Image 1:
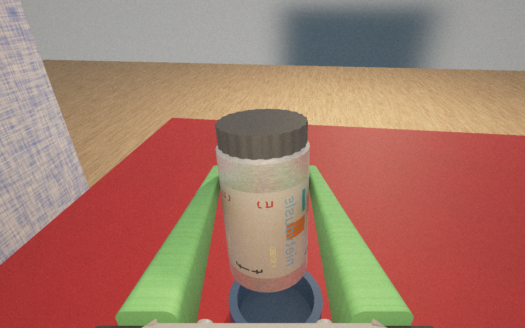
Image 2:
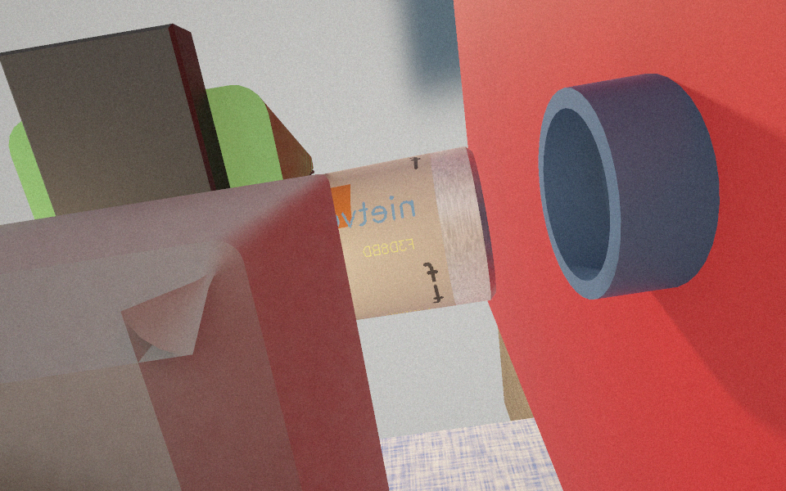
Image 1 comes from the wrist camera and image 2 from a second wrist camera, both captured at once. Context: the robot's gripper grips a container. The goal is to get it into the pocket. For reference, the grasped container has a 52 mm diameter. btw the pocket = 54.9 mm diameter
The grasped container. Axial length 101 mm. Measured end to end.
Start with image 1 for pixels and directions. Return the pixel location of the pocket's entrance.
(275, 295)
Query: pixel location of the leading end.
(268, 263)
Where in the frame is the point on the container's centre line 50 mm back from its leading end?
(265, 201)
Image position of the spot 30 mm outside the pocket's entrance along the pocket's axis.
(275, 266)
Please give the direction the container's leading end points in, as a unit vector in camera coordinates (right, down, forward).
[0.04, 0.90, 0.43]
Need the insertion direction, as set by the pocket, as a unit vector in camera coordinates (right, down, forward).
[0.01, 0.86, 0.50]
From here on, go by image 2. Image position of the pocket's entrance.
(570, 196)
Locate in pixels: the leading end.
(482, 222)
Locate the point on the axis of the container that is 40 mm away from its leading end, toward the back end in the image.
(367, 242)
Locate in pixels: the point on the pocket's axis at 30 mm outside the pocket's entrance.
(477, 211)
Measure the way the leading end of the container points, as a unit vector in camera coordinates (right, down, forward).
[0.98, -0.17, -0.14]
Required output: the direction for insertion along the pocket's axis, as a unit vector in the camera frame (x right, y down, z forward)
[0.99, -0.16, -0.05]
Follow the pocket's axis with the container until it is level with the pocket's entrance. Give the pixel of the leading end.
(566, 209)
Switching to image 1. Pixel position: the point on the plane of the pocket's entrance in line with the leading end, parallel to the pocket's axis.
(268, 290)
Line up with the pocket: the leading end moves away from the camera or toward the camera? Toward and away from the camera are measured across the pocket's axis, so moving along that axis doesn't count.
toward
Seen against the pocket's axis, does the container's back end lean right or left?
left
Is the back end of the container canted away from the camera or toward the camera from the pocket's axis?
away
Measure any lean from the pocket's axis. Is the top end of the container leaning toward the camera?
No
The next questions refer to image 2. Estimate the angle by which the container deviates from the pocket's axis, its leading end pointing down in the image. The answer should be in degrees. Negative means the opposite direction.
-1
